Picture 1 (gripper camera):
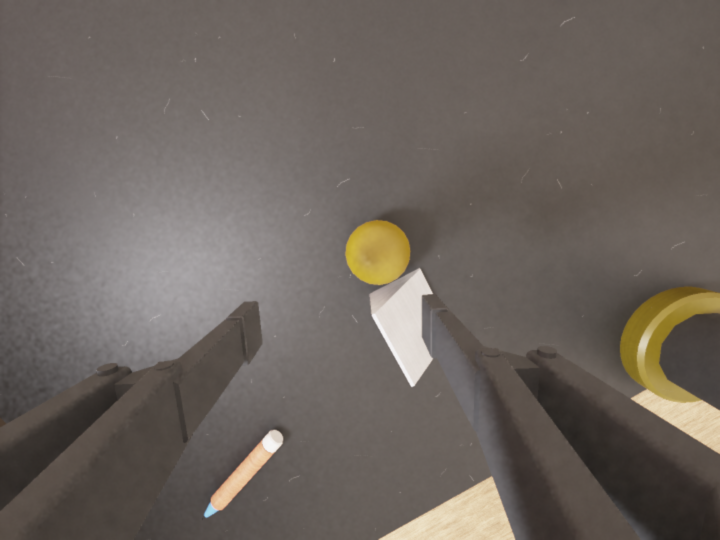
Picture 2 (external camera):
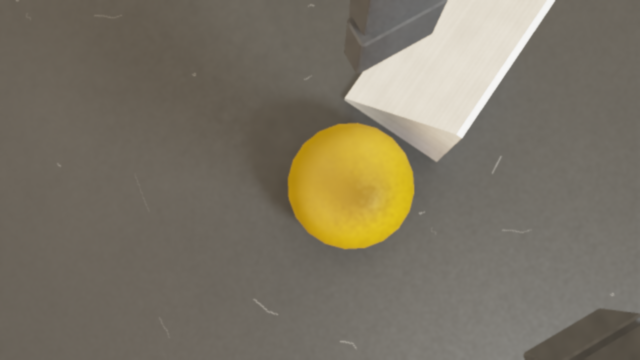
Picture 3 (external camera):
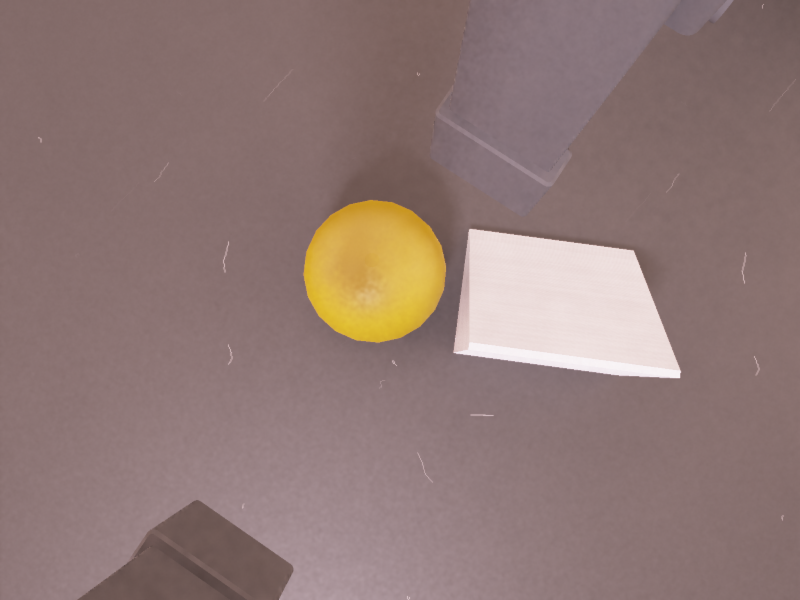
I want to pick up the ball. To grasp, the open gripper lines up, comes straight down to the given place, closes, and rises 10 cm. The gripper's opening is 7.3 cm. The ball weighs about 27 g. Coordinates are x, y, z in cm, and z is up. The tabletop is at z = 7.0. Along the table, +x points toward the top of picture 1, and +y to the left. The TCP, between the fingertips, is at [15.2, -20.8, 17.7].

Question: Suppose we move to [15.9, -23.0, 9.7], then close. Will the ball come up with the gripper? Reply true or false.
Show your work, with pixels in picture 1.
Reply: Open fingertips: [325, 270] and [432, 266]
Their height above the table: 2.7 cm
Way in: clear.
The fingers overlap it by 1.8 cm from their tips.
Width at the pads: 4.2 cm
Once gripped, the pads press on it about 15° from head-on.
Weight: about 27 g
Center of mass: [377, 252], 1.0 cm horizontally from the middle of where it's gripped
The pads can hold that.
Answer: true
